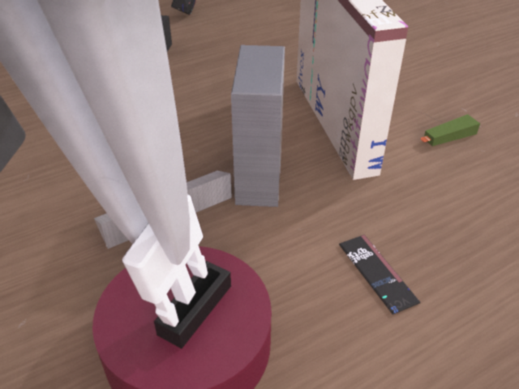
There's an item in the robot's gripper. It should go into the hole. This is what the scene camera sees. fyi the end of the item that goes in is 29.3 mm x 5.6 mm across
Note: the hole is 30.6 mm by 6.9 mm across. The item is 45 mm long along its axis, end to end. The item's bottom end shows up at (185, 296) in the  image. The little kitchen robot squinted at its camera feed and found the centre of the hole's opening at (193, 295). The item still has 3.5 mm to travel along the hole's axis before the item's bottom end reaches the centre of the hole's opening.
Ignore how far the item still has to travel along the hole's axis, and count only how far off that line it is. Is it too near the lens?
Yes
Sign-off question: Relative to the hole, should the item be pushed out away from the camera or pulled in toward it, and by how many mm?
Out away from the camera, 3 mm
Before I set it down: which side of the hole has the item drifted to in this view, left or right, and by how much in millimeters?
Left, 3 millimeters
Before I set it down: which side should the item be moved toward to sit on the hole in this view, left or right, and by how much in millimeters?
Right, 3 millimeters
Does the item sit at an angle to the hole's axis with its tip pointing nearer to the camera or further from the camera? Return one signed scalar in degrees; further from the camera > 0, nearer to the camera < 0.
4
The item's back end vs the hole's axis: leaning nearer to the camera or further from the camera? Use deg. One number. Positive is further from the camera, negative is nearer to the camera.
-4
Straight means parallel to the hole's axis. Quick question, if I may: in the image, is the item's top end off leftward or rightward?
It is off 8° leftward.
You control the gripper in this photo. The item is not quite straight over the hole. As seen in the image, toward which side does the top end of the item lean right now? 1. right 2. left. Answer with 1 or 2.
2
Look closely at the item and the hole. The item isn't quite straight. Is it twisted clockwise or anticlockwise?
anticlockwise
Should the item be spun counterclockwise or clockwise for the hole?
Clockwise
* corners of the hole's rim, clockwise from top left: (207, 266), (221, 273), (177, 326), (163, 318)
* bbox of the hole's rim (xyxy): [163, 266, 221, 326]
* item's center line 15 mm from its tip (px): (177, 275)
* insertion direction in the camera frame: [0.00, 0.74, 0.67]
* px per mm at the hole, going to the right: 2.5
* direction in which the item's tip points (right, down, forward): [0.12, 0.67, 0.73]
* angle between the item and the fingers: 0 degrees
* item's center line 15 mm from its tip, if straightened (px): (182, 272)
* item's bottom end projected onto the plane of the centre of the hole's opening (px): (186, 302)
